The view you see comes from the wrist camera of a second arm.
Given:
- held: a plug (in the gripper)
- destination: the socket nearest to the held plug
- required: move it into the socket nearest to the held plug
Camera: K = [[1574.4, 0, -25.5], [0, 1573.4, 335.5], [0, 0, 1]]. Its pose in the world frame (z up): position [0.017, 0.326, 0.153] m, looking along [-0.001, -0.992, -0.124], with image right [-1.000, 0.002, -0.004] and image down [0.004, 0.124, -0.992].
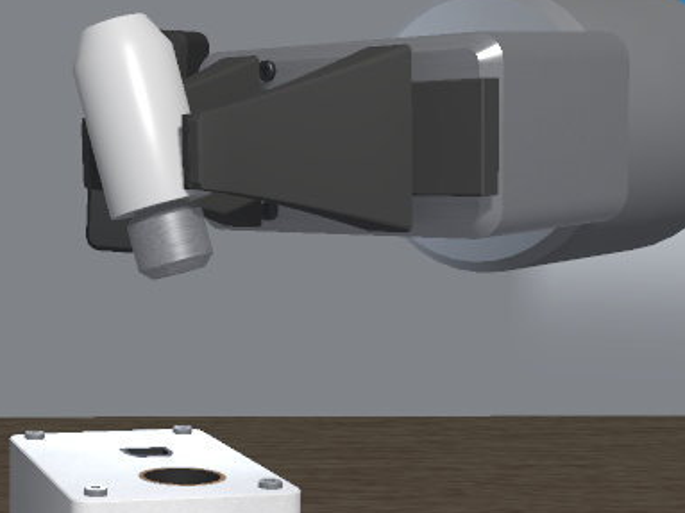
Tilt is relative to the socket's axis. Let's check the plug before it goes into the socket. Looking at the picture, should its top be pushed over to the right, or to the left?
Right

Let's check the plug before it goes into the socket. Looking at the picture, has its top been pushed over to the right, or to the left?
Left

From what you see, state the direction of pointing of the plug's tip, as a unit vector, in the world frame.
[-0.25, 0.14, -0.96]

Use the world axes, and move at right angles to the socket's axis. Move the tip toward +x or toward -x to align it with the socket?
-x

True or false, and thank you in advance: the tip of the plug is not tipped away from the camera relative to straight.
True

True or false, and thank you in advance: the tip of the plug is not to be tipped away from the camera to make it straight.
False

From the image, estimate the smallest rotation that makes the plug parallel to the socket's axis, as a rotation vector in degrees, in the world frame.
[-8, -14, 0]

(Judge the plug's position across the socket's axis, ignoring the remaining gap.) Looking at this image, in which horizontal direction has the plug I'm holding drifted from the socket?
To the left.

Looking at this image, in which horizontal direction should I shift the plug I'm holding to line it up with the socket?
To the right.

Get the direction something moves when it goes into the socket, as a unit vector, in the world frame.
[0.00, 0.00, -1.00]

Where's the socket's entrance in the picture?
(182, 476)

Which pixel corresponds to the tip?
(178, 273)

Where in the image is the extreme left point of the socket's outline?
(143, 475)

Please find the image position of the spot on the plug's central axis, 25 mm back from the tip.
(147, 153)

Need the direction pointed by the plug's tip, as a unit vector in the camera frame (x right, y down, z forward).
[0.25, 0.97, -0.02]

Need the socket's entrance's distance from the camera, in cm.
32.6 cm

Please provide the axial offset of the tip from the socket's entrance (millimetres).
41.5

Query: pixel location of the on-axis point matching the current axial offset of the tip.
(184, 273)

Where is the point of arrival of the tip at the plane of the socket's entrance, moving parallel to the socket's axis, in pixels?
(176, 475)

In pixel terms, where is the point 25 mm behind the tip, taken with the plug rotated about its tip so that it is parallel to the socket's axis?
(180, 148)
